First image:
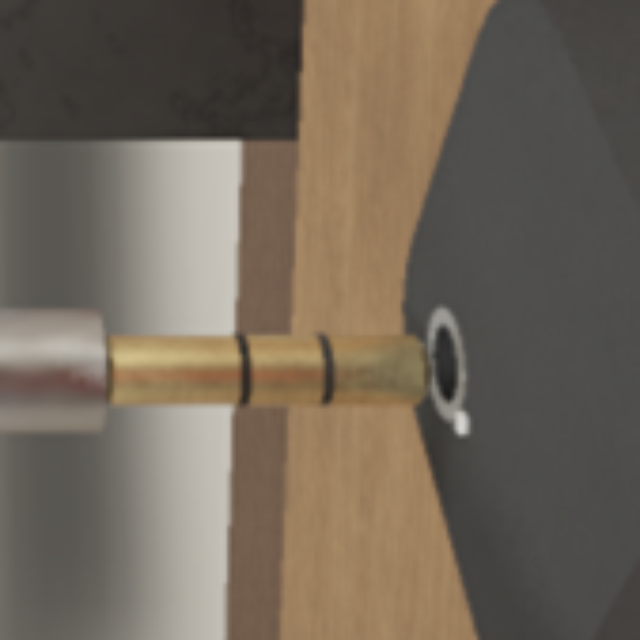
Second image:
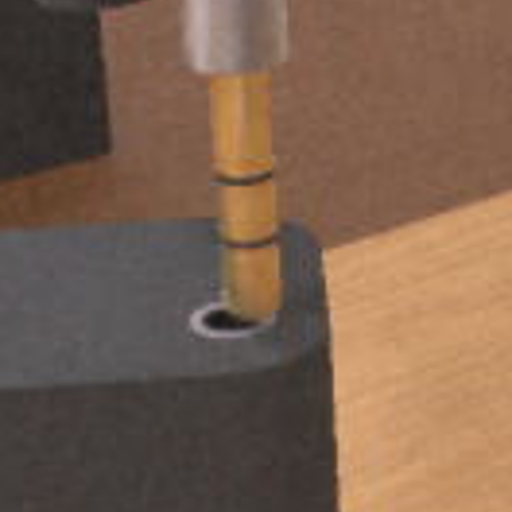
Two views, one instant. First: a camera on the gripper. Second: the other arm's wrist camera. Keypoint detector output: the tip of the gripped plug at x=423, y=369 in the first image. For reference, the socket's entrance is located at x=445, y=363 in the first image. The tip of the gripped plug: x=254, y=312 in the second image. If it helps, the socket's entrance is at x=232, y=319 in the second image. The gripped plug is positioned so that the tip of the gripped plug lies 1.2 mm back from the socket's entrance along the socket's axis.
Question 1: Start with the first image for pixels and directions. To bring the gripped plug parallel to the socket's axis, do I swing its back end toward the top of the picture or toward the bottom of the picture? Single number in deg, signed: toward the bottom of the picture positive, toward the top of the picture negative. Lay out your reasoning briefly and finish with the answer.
Tip at x=423, y=369
30 mm back along its center line: x=98, y=369
If it were straight, that would be at x=98, y=369
The difference has a component of 0.0 px toward the top of the picture
At about 11.18 px/mm, that's 0.0 / 11.18 = 0.0 mm
Its back end leans asin(0.0 / 30) = 0° that way
So: 0
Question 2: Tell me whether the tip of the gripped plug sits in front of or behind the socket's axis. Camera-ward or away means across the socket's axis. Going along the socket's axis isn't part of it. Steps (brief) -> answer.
The first image: tip at x=423, y=369, socket at x=445, y=363
The second image: tip at x=254, y=312, socket at x=232, y=319
Let g be the gap along the axis, d the offset away from the first image's camera, and s the offset downward in the first image
s ≈ 0.5 mm
In the first image it looks 2.0 mm out along the axis: 0.95 g + 0.31 d = 2.0
In the second image it looks 2.5 mm across the axis (right is positive): 0.79 d + 0.61 s = 2.5
Solving: g = 1.2 mm, d = 2.8 mm
So: Behind
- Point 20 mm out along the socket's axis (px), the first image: x=225, y=363
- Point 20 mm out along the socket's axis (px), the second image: x=220, y=154
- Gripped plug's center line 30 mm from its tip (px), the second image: x=236, y=58
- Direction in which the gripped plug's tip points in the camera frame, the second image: [0.06, 0.93, 0.37]
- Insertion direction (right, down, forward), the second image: [0.06, 0.93, 0.37]
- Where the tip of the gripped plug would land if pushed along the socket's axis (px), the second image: x=254, y=322
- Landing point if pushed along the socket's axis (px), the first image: x=436, y=369
